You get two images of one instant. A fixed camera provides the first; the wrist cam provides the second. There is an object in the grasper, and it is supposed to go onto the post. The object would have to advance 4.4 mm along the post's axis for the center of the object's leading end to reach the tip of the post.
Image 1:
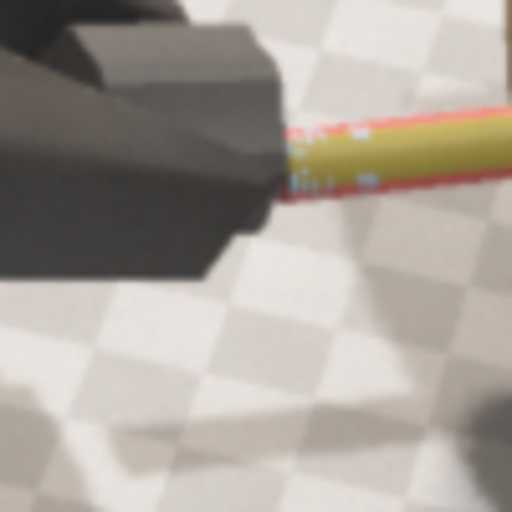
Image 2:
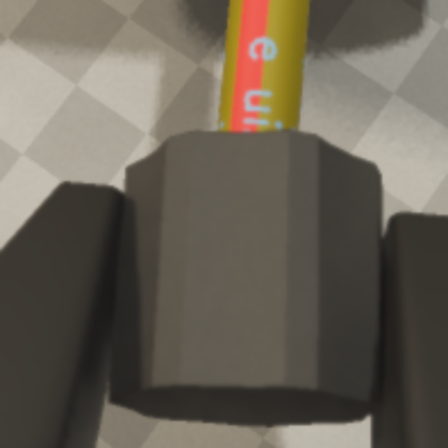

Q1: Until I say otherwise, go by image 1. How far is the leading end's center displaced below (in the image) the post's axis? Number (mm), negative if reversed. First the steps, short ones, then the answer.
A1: Leading end at x=245, y=129, post at x=279, y=167
Gap along the axis ≈ 4.4 mm
Pushed straight on, it lands at x=284, y=125
Its miss has a component of 41.3 px toward the top of the picture
Scale that way ≈ 9.59 px/mm
Offset = 41.3 / 9.59 = 4.3 mm
Answer: -4.3
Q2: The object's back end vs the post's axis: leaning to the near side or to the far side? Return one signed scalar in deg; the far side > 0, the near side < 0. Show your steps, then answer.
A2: Leading end at x=245, y=129
10 mm back along its center line: x=158, y=132
If it were straight, that would be at x=154, y=139
The difference has a component of 3.5 px to the near side
At about 2.68 px/mm, that's 3.5 / 2.68 = 1.3 mm
Its back end leans asin(1.3 / 10) = 7° that way, so its leading end points to the far side
Answer: -7
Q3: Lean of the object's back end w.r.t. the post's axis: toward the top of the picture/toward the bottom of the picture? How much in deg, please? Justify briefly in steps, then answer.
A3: Leading end at x=245, y=129
10 mm back along its center line: x=158, y=132
If it were straight, that would be at x=154, y=139
The difference has a component of 6.5 px toward the top of the picture
At about 9.68 px/mm, that's 6.5 / 9.68 = 0.7 mm
Its back end leans asin(0.7 / 10) = 4° that way, so its leading end points toward the bottom of the picture
Answer: up, 4°
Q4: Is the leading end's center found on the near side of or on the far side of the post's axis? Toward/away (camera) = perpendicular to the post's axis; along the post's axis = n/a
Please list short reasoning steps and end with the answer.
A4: Image 1: leading end at x=245, y=129, post at x=279, y=167
Image 2: leading end at x=253, y=179, post at x=256, y=149
Let g be the gap along the axis, d the offset away from image 1's camera, and s the offset downward in image 1
s ≈ -4.3 mm
In image 1 it looks 3.1 mm out along the axis: 0.95 g + 0.3 d = 3.1
In image 2 it looks 0.0 mm across the axis (right is positive): -0.77 d + 0.64 s = 0.0
Solving: g = 4.4 mm, d = -3.6 mm
Answer: near side
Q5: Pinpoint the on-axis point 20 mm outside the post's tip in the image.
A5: x=98, y=187
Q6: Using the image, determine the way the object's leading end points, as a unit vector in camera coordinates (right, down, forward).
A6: [0.93, 0.03, 0.37]
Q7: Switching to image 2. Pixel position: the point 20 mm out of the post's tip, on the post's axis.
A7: x=236, y=360
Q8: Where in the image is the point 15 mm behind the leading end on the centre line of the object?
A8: x=248, y=346
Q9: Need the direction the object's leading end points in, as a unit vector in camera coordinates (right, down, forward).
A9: [0.04, -0.94, 0.33]
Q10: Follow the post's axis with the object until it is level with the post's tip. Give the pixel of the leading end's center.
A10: x=257, y=132
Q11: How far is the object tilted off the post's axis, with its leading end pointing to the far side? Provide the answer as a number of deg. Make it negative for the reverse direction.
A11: 8
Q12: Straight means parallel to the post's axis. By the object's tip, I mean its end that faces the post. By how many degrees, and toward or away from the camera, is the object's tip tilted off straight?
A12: 8 degrees, away from the camera.
